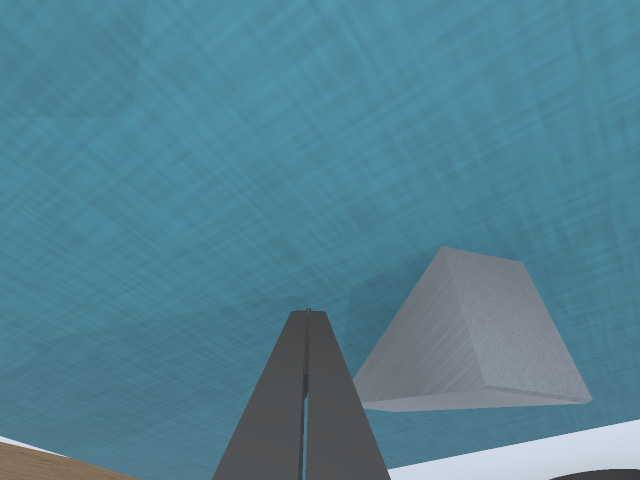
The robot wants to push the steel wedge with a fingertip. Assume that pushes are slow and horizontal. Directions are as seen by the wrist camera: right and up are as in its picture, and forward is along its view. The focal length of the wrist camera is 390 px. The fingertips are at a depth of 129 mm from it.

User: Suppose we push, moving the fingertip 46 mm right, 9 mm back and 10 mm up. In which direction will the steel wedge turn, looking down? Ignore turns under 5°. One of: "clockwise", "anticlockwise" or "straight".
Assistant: clockwise

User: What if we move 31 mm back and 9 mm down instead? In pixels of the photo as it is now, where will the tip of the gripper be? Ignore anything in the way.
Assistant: (305, 382)
